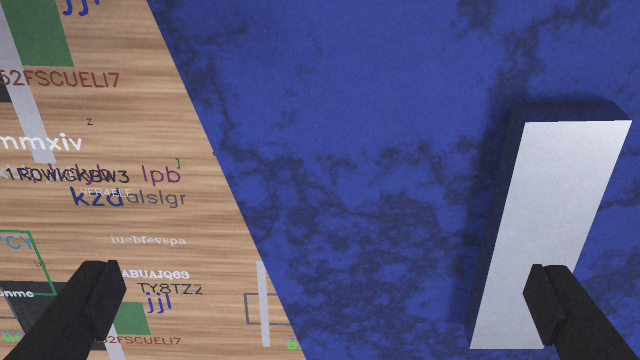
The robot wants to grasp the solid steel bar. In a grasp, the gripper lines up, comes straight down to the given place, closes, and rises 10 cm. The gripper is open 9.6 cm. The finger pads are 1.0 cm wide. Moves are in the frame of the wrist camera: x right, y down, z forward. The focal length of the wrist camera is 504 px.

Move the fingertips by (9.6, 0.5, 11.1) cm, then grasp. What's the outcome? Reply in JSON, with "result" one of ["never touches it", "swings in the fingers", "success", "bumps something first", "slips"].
{"result": "success"}

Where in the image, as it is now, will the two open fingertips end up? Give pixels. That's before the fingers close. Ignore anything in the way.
(426, 240) and (636, 242)

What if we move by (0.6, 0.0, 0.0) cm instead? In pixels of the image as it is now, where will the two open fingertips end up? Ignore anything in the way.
(146, 273) and (550, 277)

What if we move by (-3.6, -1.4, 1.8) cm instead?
(19, 208) and (368, 212)

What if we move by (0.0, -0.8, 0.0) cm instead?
(122, 239) and (526, 243)

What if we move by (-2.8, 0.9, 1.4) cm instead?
(39, 298) and (400, 301)
